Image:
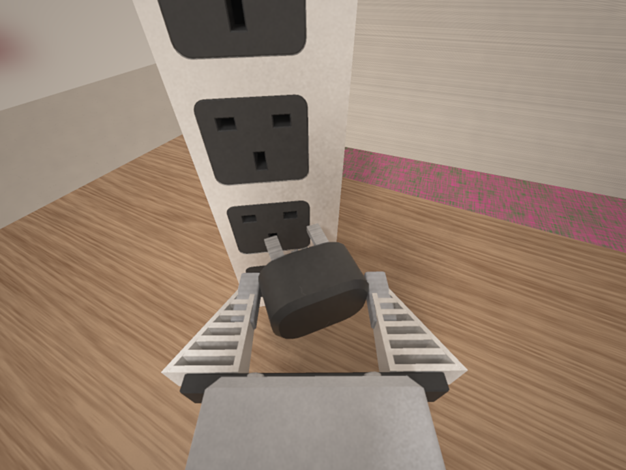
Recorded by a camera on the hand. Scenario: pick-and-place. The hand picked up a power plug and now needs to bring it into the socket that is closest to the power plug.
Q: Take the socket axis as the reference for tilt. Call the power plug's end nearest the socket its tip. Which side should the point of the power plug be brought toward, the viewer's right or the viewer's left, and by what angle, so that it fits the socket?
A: The viewer's right, 13.7°
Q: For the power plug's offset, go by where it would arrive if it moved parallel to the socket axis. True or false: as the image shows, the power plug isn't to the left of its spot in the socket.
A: True
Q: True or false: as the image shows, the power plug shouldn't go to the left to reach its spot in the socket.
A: False
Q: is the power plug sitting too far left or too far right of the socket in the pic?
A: too far right
